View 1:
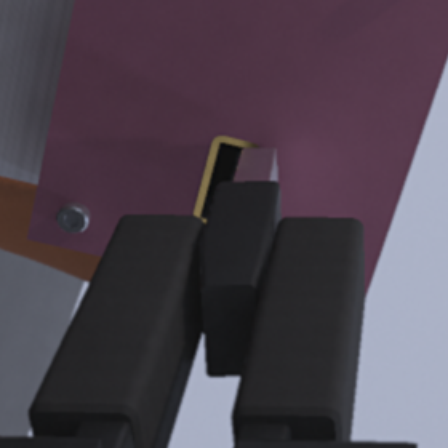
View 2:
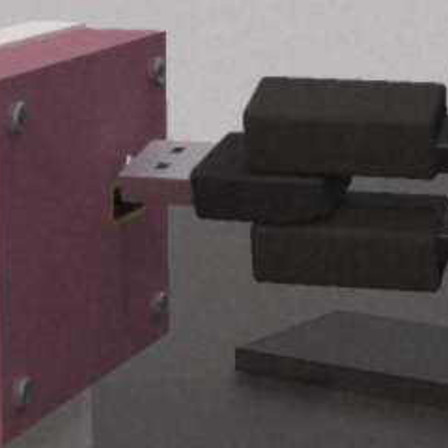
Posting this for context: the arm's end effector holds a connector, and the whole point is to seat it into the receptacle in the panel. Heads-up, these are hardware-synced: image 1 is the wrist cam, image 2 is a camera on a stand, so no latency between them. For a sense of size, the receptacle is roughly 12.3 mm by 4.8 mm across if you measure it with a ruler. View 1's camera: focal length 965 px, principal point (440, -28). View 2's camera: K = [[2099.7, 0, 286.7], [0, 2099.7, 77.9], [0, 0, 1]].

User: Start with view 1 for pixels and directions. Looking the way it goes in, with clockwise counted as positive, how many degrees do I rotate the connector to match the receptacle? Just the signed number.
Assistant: +16

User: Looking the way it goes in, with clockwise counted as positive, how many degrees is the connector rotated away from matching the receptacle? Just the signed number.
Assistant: -16

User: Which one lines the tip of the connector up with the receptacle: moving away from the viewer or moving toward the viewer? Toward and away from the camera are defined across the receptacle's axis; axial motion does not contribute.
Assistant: away

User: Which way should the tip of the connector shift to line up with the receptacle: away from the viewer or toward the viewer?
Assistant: away

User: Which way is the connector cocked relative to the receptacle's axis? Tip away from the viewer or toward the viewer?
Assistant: away

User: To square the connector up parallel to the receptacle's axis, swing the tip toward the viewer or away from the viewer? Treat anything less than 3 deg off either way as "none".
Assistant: toward

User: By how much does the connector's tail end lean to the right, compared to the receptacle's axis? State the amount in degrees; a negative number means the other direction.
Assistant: 1

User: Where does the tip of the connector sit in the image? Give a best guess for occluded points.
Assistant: (260, 189)

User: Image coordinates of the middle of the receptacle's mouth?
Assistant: (227, 184)

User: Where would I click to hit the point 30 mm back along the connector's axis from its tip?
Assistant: (231, 324)

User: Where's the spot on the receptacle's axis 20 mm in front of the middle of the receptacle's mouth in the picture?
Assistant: (196, 279)

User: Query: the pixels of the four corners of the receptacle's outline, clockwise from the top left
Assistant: (219, 141), (255, 150), (234, 226), (199, 218)

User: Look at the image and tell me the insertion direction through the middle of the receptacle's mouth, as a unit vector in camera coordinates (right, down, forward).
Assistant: [-0.03, -0.34, 0.94]

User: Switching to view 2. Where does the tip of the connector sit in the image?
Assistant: (137, 170)

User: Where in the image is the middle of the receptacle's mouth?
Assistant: (129, 197)

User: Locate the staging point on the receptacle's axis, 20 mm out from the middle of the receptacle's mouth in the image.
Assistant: (259, 204)

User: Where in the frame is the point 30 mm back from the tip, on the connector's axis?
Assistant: (329, 180)

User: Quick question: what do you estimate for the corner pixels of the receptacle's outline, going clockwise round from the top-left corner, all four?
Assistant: (113, 188), (144, 174), (144, 206), (113, 221)

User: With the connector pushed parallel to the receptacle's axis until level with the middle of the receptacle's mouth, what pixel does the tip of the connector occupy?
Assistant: (124, 169)

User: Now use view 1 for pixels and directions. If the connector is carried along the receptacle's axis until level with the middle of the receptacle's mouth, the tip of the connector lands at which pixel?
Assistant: (263, 180)
